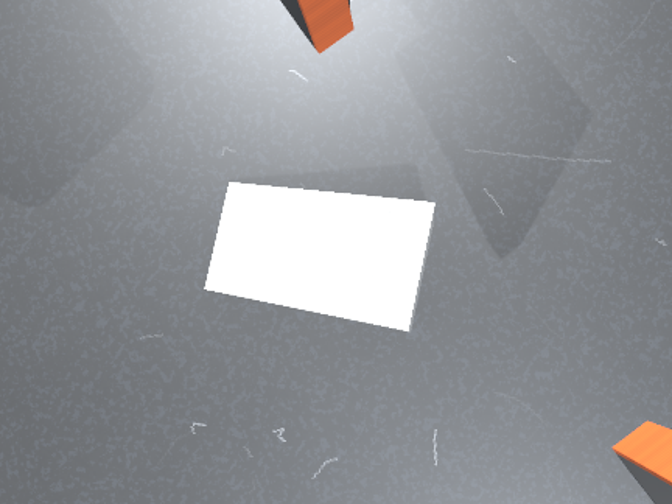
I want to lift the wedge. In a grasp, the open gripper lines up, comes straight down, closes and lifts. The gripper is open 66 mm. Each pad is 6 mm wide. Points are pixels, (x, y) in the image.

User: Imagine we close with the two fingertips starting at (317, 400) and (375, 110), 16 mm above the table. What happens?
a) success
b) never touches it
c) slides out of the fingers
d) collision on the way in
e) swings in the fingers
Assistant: a
